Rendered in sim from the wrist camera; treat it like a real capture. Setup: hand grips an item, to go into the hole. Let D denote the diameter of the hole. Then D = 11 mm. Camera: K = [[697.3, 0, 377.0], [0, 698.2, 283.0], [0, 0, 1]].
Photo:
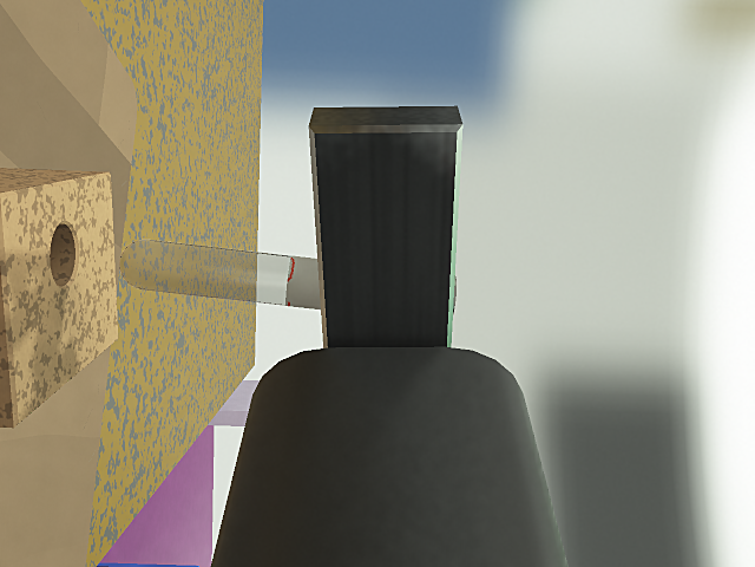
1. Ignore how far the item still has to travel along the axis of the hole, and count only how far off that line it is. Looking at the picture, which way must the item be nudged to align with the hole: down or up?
Up
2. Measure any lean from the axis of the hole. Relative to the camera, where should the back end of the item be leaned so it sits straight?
Toward the camera
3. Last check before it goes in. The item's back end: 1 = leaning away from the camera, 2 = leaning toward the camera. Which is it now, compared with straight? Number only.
1
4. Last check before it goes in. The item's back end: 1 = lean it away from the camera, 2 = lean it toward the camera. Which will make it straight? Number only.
2
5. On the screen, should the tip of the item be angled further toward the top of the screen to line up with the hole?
No
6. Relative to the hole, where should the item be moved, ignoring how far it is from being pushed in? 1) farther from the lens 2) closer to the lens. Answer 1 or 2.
1
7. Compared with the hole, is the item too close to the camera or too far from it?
Too close
